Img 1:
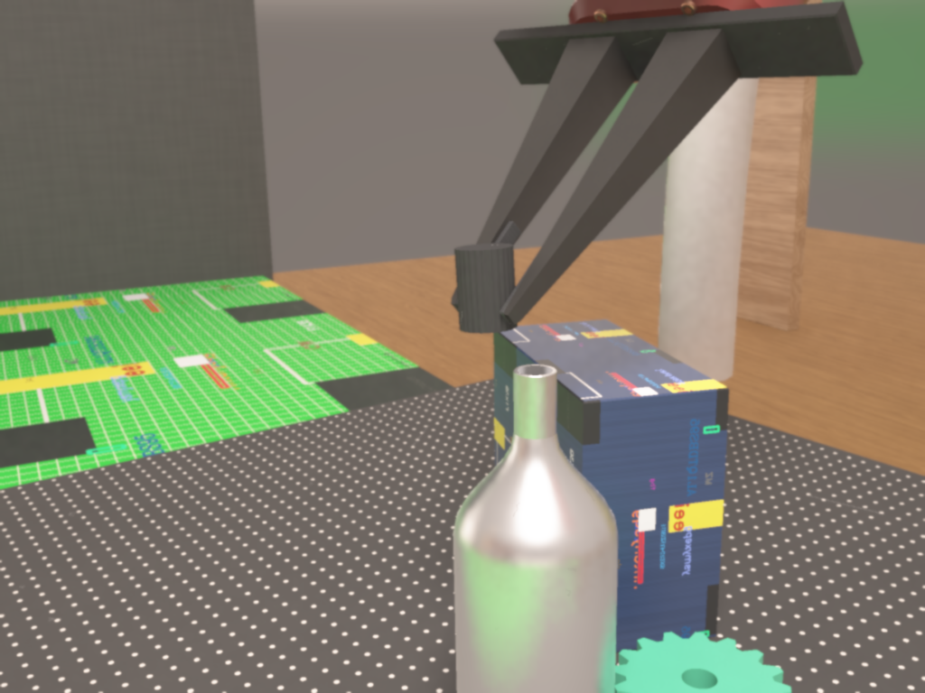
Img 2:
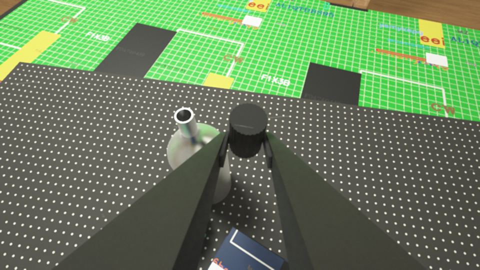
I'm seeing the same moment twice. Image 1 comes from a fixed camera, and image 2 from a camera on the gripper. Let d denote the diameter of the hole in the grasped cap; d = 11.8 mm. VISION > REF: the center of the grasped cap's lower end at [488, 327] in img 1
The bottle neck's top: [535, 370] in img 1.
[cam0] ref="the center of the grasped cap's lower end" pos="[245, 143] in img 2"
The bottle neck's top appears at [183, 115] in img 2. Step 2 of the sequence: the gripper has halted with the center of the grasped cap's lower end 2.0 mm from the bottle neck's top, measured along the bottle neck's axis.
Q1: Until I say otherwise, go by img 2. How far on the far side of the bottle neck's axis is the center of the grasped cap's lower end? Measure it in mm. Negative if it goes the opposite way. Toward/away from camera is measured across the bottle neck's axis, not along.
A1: -28
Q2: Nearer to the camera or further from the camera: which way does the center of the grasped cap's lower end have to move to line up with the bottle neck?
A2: Further
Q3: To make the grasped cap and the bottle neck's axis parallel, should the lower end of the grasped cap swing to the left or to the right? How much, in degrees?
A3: Right, 3.4 degrees
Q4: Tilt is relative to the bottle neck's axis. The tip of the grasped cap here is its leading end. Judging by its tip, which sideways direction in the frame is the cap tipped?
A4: Left
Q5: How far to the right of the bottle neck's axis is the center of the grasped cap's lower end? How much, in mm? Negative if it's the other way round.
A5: 30
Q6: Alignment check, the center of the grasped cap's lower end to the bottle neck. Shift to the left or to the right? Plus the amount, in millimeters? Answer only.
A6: Left, 30 mm
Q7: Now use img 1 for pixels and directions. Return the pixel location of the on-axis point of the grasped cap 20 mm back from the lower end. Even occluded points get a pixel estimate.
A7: [484, 259]
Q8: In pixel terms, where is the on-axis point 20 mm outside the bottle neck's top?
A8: [535, 293]
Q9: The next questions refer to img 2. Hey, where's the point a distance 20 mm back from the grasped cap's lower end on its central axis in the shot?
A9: [248, 123]
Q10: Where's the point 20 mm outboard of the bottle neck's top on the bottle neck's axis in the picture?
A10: [175, 92]
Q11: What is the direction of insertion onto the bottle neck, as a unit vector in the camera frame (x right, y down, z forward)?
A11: [-0.01, 0.50, 0.87]
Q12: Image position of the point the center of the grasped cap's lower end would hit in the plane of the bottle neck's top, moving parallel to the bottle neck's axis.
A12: [245, 145]
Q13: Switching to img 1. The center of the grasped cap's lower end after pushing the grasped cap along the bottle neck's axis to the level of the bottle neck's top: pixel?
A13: [488, 334]
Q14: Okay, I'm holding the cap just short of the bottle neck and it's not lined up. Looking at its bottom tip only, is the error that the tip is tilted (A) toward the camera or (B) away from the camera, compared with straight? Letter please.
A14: A
